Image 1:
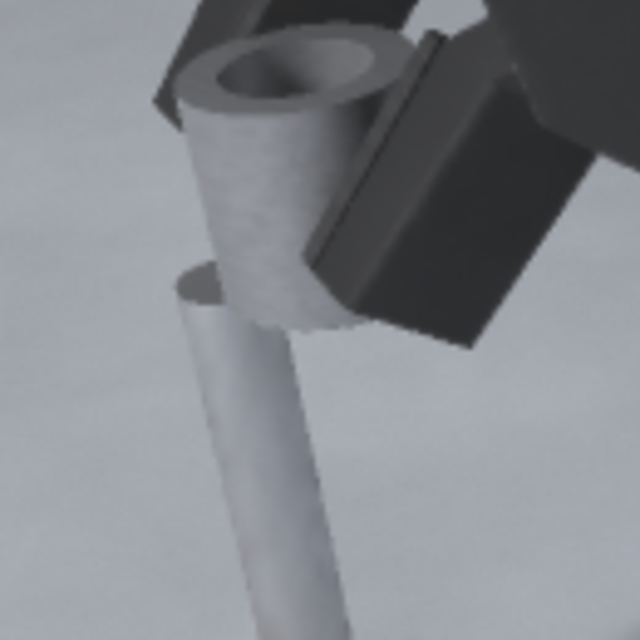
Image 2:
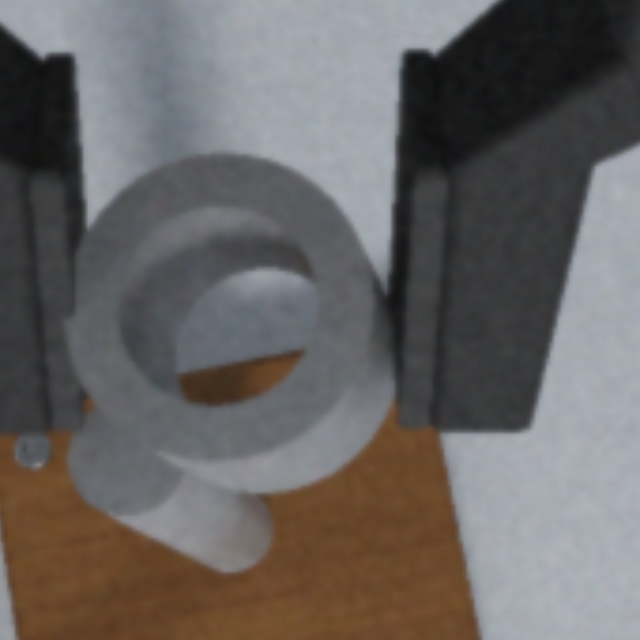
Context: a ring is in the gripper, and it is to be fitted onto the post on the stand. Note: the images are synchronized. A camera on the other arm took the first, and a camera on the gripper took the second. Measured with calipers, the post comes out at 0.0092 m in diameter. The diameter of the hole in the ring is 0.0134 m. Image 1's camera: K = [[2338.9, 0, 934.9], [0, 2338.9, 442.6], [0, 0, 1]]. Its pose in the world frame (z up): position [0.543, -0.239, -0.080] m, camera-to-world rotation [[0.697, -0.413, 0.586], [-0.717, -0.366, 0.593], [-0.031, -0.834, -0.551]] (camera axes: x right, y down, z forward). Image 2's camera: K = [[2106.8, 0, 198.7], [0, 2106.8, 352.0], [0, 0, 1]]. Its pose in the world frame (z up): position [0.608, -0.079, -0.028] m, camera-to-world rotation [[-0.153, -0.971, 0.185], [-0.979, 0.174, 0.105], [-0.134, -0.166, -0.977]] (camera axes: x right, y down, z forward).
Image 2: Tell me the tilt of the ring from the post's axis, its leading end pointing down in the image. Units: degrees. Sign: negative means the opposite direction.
0
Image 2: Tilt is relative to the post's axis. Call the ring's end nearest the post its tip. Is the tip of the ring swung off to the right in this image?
Yes.
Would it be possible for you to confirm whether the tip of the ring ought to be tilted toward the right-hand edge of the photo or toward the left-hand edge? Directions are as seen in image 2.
It ought to be tilted toward the left-hand edge.
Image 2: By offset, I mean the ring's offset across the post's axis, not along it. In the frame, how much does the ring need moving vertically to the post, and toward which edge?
7.2 mm, toward the bottom edge
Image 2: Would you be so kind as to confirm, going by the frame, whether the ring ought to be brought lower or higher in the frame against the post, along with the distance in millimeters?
Lower, 7.2 mm
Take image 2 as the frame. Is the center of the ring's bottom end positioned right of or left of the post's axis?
Right
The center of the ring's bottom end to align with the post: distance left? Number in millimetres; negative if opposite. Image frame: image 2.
10.8
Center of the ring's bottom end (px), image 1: [340, 278]
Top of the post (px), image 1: [224, 280]
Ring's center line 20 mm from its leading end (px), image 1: [297, 73]
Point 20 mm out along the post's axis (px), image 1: [180, 84]
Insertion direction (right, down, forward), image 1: [0.03, 0.83, 0.55]
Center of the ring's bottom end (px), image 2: [263, 356]
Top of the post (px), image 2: [127, 456]
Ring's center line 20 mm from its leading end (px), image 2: [218, 307]
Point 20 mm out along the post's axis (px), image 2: [77, 422]
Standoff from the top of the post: 2.3 mm
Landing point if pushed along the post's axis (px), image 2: [266, 361]
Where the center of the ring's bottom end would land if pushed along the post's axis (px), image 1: [344, 299]
